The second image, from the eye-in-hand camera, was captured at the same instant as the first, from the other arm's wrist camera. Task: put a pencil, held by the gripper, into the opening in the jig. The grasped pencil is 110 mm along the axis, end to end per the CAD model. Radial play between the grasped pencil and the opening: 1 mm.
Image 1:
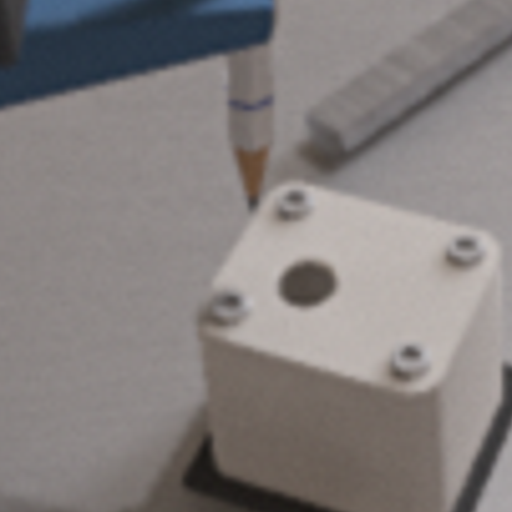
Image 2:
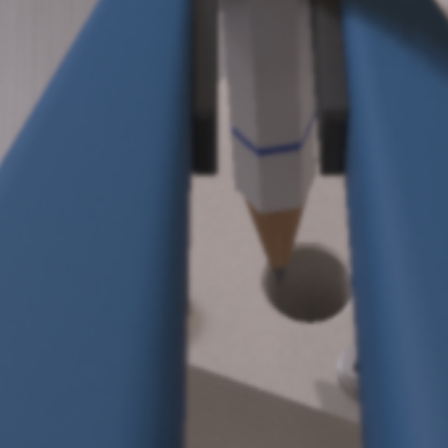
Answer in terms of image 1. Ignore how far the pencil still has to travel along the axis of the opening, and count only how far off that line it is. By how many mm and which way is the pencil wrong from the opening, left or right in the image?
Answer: 7.3 mm left

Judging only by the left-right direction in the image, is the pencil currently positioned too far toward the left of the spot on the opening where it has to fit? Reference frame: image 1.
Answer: Yes

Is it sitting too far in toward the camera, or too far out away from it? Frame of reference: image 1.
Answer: Too far out away from it

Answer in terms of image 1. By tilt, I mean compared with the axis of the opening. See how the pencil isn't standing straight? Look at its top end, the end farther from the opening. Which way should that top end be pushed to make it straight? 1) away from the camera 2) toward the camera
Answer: 2

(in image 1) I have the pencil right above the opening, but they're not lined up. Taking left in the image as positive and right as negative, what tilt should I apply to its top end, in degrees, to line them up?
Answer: 3°
